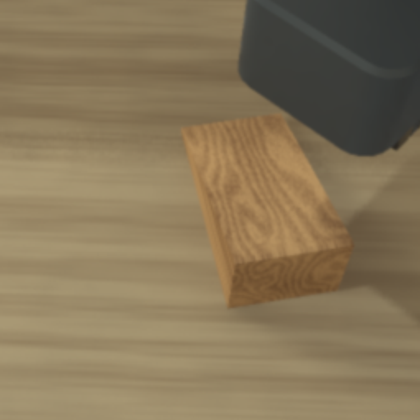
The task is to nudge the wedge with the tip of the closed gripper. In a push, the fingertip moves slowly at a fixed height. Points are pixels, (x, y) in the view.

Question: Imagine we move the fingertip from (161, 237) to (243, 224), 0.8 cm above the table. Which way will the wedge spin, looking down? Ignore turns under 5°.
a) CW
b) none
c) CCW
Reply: b
